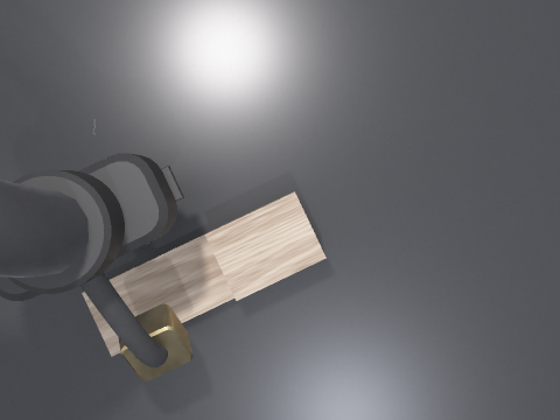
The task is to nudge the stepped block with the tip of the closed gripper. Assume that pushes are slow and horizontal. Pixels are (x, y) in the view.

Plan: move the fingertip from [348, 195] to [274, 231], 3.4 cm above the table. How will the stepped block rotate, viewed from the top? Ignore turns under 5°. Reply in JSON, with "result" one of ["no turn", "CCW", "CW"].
{"result": "no turn"}
